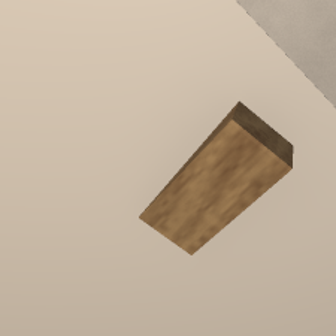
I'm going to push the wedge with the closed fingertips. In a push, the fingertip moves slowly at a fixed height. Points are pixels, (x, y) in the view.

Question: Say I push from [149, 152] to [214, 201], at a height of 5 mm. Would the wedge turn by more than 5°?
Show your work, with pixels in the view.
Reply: In the view, it goes mostly right.
The center of mass is at [225, 173]. Projected to the push's height, it's at [227, 169].
The push's line passes below the center of mass.
Pushing right, below the center of mass, turns it counterclockwise.
Answer: Yes.
